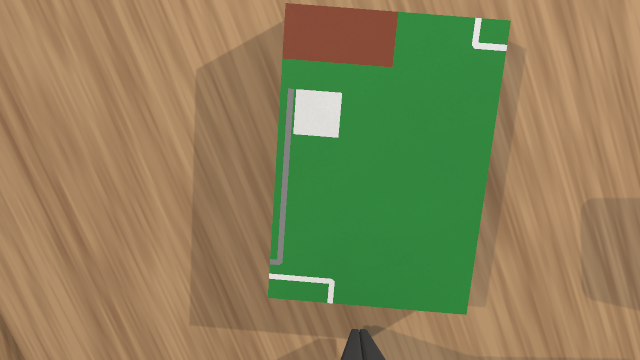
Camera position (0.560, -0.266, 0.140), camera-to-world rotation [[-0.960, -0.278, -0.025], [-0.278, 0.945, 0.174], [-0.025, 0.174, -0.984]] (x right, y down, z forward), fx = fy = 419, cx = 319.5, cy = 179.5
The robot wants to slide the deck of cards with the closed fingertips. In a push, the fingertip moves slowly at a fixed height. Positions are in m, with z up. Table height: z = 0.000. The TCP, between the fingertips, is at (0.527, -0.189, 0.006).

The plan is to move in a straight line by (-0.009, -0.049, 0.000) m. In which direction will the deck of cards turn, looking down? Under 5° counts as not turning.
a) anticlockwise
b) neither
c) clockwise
a

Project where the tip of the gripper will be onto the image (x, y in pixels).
(429, 221)

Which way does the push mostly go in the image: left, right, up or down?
up

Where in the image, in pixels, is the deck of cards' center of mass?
(378, 164)

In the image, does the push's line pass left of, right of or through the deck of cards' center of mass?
Right of it
